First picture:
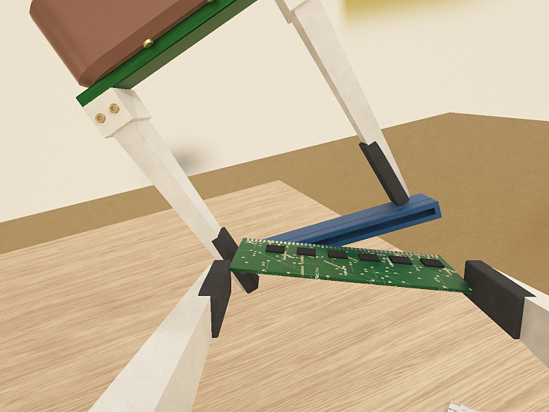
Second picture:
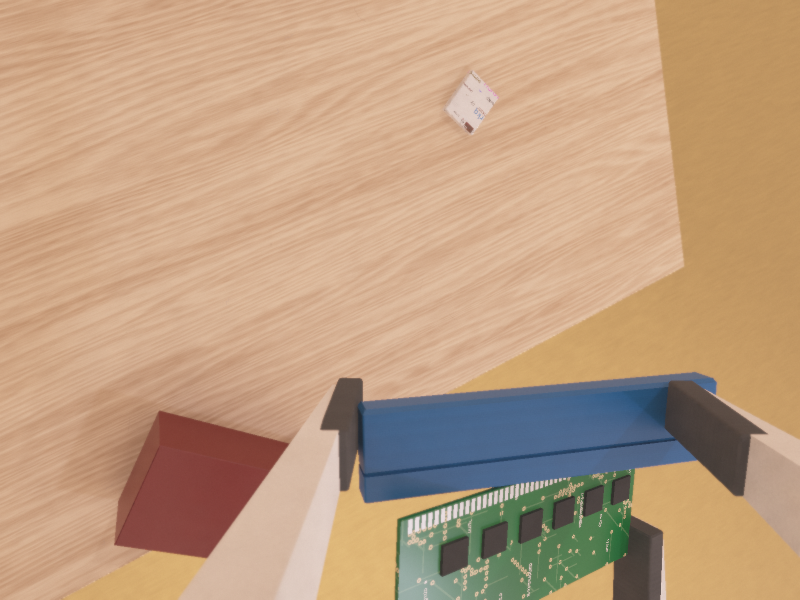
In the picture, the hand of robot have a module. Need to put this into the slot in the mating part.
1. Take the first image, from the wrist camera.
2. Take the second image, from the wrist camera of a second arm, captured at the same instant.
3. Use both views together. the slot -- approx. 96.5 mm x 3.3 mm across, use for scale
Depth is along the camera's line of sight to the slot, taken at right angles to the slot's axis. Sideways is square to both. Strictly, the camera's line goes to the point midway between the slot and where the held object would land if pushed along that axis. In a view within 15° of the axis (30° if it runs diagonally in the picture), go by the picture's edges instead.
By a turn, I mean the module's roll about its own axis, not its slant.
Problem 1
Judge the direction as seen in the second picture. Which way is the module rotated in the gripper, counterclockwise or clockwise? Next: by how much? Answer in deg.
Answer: Counterclockwise, 4°
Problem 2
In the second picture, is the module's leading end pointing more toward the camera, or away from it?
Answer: Toward
